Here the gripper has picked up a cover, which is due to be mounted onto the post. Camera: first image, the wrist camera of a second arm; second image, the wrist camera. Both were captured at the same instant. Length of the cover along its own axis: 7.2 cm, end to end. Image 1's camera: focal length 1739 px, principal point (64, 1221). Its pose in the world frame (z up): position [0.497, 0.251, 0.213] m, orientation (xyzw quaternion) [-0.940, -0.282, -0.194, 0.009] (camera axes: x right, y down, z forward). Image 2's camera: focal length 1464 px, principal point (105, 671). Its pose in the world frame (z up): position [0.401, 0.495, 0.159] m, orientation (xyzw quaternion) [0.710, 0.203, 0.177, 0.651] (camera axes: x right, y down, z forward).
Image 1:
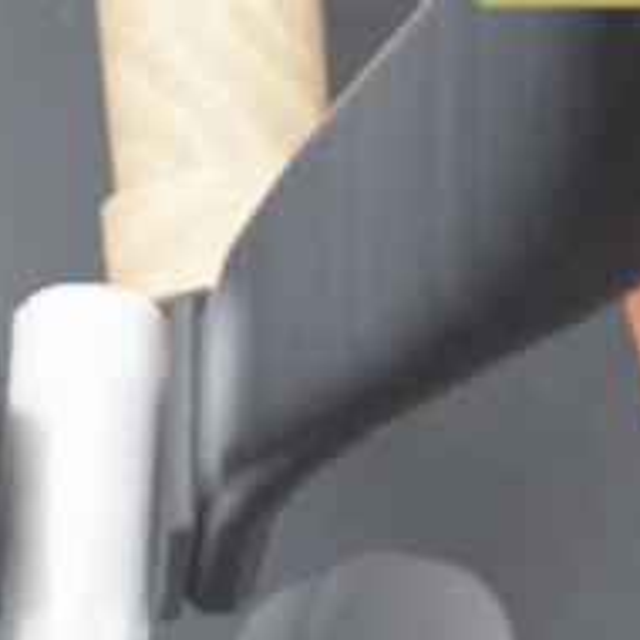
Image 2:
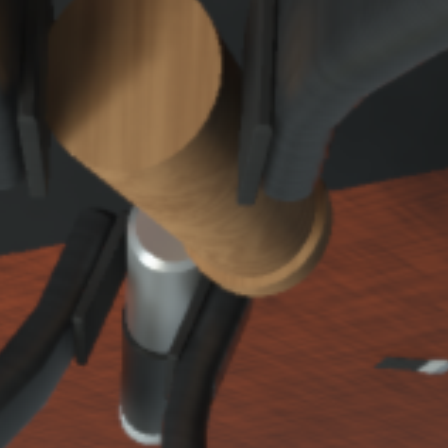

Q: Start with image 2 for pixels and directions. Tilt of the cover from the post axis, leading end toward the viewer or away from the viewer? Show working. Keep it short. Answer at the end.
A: Leading end at (260, 222)
50 mm back along its center line: (180, 132)
If it were straight, that would be at (307, 58)
The difference has a component of 87.2 px toward the viewer
At about 9.5 px/mm, that's 87.2 / 9.5 = 9.2 mm
Its tail end leans asin(9.2 / 50) = 11° that way, so its leading end points away from the viewer
Answer: Away
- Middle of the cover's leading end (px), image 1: (233, 301)
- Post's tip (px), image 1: (93, 311)
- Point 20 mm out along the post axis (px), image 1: (110, 41)
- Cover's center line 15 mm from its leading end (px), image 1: (215, 89)
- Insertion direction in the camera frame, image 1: [-0.07, 0.99, 0.13]
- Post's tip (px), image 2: (172, 226)
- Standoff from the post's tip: 3.0 mm
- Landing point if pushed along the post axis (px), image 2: (258, 230)
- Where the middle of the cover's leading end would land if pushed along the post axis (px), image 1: (230, 339)
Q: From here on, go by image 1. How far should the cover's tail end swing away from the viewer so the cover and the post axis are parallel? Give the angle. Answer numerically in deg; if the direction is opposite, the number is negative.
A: 14
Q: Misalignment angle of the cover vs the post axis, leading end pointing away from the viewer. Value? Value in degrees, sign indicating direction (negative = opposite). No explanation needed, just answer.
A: 14
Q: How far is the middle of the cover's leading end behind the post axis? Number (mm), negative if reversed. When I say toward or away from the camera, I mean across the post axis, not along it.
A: 4.3
